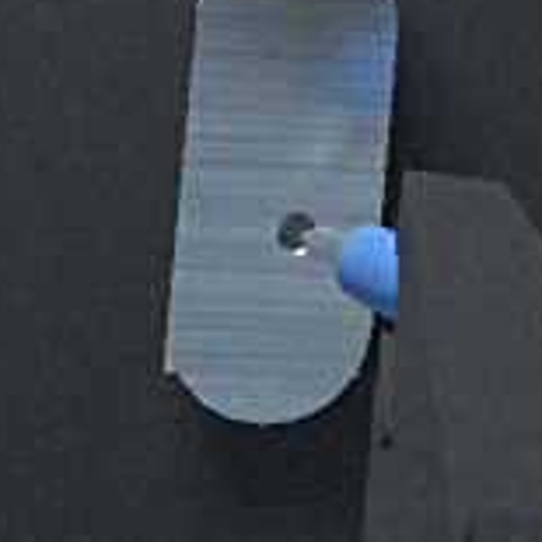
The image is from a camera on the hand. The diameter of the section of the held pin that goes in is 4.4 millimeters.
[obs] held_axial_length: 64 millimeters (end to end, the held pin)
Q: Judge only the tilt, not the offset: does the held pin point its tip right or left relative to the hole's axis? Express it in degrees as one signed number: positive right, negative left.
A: -23

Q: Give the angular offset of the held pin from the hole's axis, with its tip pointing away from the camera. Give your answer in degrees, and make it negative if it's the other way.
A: 12

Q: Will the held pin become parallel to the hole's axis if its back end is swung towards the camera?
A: No

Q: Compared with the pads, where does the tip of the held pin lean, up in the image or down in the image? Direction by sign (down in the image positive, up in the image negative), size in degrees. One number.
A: 16

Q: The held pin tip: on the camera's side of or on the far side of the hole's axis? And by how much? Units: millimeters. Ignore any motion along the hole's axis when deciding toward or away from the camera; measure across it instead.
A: 2.3 mm to the camera's side

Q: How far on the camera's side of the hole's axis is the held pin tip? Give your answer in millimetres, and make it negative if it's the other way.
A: 2.3
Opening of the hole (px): (296, 233)
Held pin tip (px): (301, 235)
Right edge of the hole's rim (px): (314, 231)
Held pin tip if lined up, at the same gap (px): (297, 251)
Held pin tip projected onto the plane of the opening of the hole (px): (300, 217)
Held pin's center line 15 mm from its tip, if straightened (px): (304, 285)
